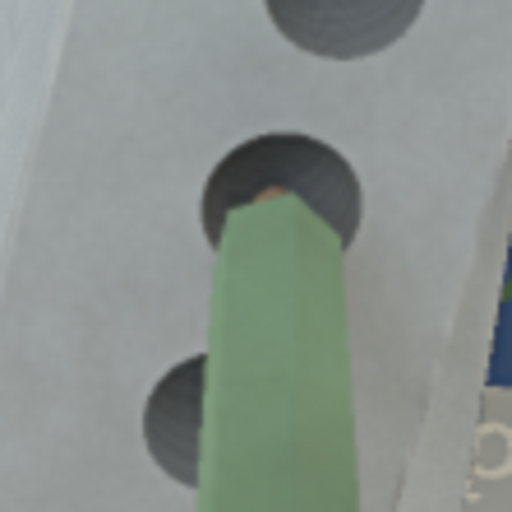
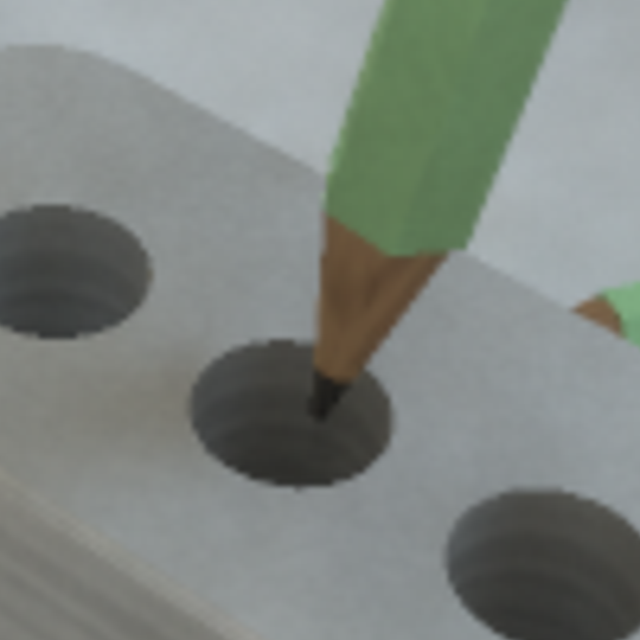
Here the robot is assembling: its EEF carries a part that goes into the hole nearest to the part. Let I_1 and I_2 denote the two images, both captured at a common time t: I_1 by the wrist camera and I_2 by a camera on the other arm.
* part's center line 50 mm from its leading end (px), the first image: (276, 444)
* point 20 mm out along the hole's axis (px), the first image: (307, 333)
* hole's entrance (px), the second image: (291, 412)
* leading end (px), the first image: (276, 190)
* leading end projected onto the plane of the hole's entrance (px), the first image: (276, 189)
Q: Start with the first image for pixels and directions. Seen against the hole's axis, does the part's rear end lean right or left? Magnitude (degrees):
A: left, 3 degrees
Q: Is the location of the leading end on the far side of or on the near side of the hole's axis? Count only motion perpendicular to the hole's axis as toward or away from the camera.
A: near side
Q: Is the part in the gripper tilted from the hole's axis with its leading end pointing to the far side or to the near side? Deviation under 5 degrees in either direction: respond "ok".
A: far side
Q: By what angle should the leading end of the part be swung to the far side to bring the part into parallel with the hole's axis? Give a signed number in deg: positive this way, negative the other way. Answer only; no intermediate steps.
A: -8
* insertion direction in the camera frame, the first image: [-0.08, -0.40, 0.91]
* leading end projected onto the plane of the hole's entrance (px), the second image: (318, 416)
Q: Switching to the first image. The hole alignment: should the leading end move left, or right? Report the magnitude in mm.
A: right, 0.1 mm
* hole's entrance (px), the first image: (281, 208)
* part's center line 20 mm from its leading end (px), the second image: (423, 135)
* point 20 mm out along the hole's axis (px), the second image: (332, 133)
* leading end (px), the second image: (318, 413)
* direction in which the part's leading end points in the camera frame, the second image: [-0.20, 0.65, 0.73]
